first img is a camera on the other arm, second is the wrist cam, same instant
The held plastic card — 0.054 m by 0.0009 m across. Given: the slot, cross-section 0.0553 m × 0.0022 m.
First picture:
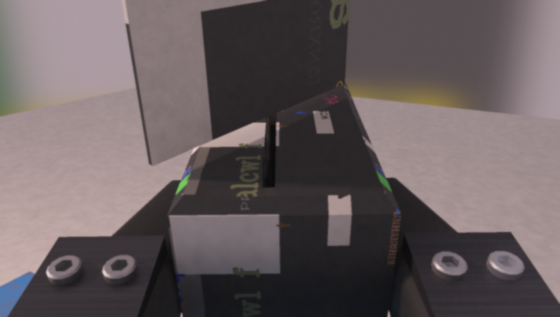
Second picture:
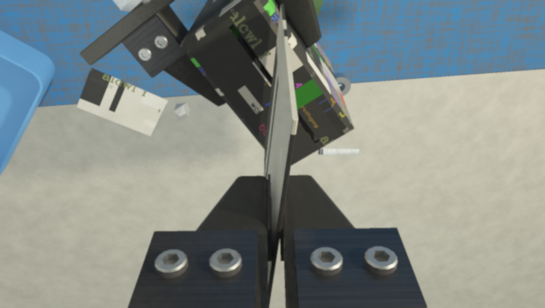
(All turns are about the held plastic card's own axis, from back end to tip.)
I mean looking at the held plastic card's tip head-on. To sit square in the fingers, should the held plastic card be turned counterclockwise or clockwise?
clockwise

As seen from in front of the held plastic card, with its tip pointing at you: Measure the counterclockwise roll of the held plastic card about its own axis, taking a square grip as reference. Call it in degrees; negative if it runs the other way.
7

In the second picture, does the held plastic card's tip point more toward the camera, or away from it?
away

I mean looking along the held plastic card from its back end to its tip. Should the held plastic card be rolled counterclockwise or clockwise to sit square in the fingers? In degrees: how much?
7° counterclockwise
